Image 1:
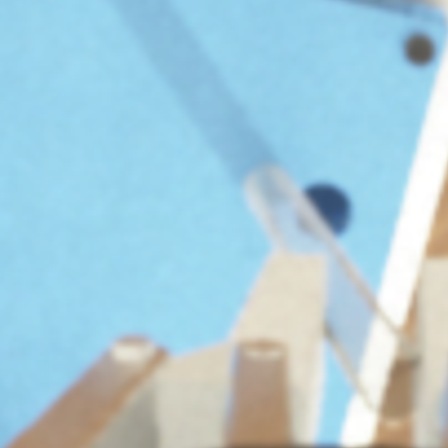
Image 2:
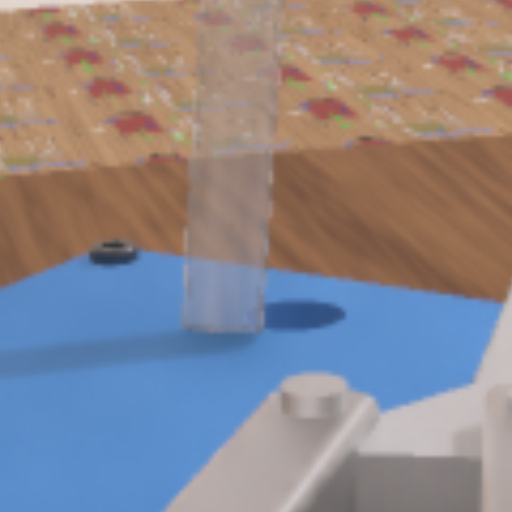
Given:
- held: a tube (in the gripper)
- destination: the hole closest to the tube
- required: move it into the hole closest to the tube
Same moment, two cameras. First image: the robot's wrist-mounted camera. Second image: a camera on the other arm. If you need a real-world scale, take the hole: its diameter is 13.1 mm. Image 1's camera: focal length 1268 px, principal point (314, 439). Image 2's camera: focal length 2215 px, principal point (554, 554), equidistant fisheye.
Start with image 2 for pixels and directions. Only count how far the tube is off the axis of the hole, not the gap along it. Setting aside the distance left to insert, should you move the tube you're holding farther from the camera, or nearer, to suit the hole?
Farther
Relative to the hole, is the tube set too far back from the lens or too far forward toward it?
Too far forward toward the lens, 8.9 mm.
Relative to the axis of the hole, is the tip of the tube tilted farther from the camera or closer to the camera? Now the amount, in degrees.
13 deg closer
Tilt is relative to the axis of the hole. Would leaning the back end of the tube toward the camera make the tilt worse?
No
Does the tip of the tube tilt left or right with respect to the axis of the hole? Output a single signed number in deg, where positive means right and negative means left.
-5
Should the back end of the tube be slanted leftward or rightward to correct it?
It should be slanted leftward.
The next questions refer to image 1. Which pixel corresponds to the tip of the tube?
(268, 187)
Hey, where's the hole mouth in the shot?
(323, 212)
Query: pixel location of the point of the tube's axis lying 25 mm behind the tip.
(287, 218)
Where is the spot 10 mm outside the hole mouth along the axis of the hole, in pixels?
(320, 224)
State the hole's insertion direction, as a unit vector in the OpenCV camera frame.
[0.05, -0.42, 0.91]
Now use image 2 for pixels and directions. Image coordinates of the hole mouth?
(294, 315)
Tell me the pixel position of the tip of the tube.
(222, 328)
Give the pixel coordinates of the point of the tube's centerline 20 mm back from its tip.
(231, 168)
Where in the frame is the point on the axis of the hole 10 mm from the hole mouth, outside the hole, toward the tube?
(292, 240)
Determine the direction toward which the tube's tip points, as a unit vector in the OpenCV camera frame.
[-0.07, 0.98, 0.17]
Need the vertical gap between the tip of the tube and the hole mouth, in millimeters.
1.3
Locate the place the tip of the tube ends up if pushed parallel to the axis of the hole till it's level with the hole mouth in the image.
(222, 339)
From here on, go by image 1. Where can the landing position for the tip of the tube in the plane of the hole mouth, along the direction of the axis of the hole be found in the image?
(268, 186)
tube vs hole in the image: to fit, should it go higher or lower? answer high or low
low
